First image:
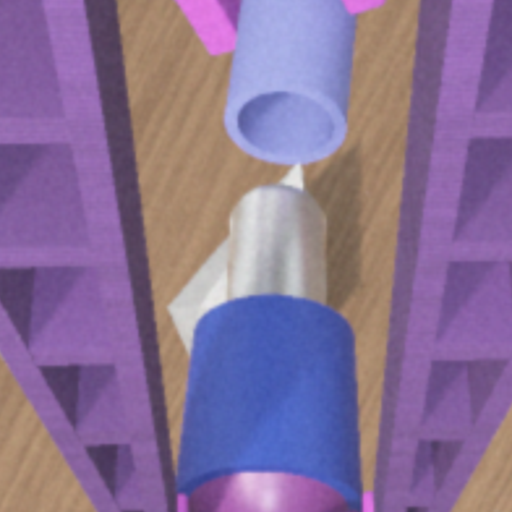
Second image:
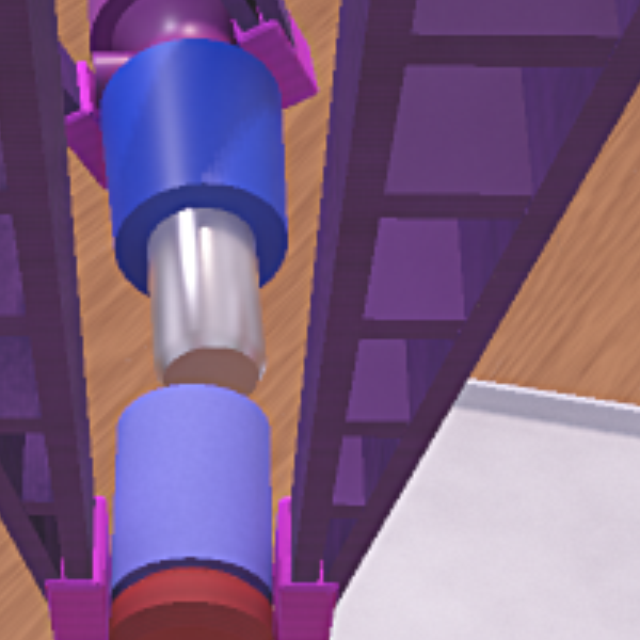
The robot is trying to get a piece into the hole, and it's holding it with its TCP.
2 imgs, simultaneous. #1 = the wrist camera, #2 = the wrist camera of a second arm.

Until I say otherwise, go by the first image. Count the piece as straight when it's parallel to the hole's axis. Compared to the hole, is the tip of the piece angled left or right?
Left.
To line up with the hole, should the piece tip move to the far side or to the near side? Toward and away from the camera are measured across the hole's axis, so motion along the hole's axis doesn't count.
Near side
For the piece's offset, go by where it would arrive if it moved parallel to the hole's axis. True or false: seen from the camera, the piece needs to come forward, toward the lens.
True
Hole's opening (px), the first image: (285,125)
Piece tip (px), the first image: (278,209)
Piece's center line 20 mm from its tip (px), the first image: (274,330)
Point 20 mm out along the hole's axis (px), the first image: (271,241)
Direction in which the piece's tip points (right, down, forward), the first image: [0.03, -0.90, 0.44]
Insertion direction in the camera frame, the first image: [0.09, -0.89, 0.44]
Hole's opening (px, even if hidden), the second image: (193,432)
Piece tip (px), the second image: (211,378)
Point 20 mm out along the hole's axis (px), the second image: (194,297)
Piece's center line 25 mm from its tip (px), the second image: (199,227)
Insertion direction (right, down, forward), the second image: [-0.01, 0.83, -0.56]
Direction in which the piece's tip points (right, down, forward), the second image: [0.05, 0.81, -0.59]
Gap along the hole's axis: 11.2 mm
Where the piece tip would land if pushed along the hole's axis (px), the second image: (211,454)
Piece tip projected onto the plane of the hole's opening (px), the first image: (286,146)
